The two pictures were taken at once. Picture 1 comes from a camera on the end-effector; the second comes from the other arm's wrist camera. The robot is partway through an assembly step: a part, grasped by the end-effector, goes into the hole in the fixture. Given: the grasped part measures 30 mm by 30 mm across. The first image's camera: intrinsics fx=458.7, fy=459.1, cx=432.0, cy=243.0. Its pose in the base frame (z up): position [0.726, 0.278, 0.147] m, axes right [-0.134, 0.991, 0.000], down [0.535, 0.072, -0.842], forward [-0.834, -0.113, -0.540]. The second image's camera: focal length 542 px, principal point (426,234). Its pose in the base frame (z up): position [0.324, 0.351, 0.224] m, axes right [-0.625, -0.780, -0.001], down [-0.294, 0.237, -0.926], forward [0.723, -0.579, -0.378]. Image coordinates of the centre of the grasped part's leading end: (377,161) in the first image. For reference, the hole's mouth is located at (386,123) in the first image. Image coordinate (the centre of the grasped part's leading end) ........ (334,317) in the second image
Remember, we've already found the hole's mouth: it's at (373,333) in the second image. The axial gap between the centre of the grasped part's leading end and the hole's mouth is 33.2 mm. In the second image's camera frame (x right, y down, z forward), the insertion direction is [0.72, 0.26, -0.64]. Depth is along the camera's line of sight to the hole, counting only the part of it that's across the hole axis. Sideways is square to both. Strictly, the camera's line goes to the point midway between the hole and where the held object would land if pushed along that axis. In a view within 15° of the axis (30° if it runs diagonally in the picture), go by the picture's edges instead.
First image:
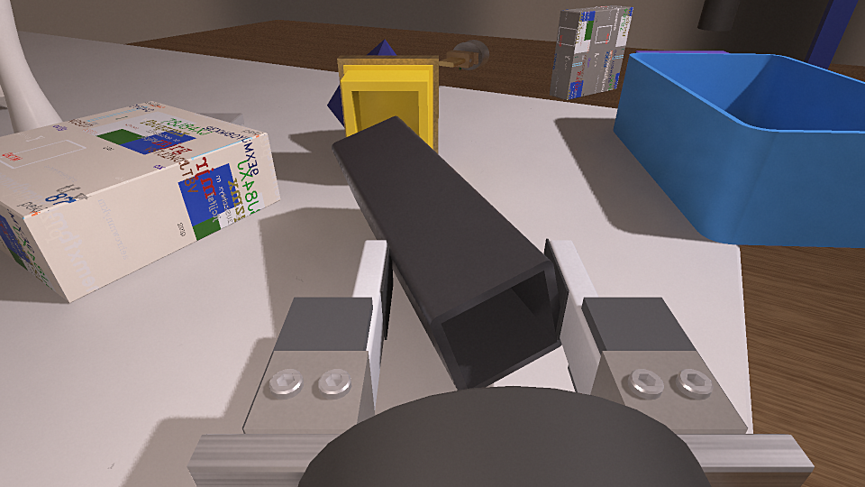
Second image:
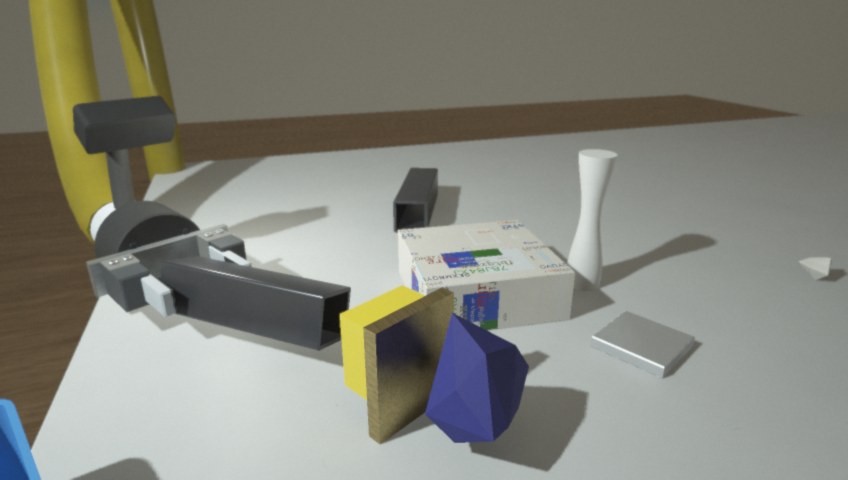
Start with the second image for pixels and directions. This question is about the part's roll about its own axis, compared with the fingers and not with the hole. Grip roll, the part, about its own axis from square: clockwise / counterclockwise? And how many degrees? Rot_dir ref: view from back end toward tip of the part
counterclockwise, 17°

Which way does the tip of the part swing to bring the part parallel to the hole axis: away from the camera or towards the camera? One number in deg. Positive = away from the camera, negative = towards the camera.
-15

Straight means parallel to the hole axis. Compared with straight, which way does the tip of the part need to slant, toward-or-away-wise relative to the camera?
Toward the camera

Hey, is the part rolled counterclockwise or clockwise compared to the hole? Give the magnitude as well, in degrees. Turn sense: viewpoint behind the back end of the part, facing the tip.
counterclockwise, 17°

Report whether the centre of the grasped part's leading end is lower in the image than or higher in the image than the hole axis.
lower

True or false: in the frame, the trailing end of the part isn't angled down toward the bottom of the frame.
False

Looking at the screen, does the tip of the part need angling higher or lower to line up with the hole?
Lower

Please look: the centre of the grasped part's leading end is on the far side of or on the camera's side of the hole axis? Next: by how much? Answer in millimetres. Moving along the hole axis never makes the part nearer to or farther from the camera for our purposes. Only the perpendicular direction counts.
far side, 5 mm

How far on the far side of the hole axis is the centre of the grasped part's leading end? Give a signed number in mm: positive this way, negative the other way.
5
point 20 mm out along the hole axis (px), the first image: (382,138)
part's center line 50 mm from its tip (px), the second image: (259,300)
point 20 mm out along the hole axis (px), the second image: (347,319)
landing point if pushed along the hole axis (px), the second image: (375,341)
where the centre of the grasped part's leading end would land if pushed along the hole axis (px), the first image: (384,134)
